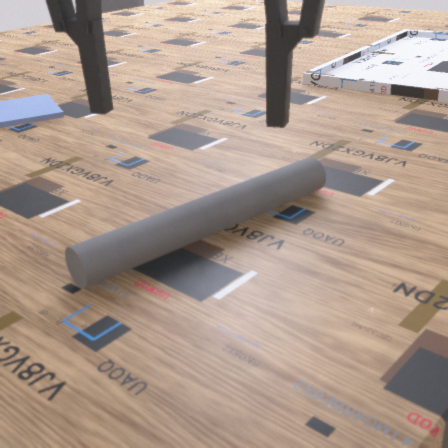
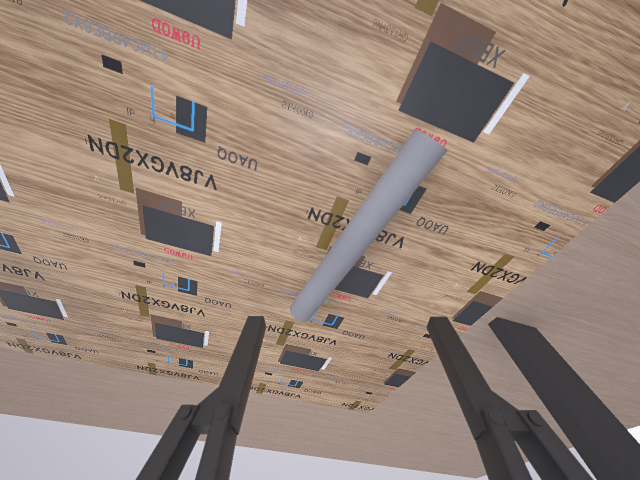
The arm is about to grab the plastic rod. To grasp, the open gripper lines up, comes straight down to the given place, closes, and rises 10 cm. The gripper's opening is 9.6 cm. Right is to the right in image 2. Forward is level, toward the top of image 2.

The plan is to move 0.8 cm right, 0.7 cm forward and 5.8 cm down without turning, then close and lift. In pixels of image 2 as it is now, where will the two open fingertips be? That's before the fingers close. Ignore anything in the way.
(290, 254) and (412, 253)

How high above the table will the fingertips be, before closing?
1.7 cm

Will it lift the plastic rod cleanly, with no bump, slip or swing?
No.

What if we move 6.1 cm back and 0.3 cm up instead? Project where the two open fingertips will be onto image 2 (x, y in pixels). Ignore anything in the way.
(275, 378) and (407, 379)

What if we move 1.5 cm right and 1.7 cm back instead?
(292, 339) and (445, 339)

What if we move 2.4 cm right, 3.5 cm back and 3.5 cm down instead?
(309, 313) and (429, 313)
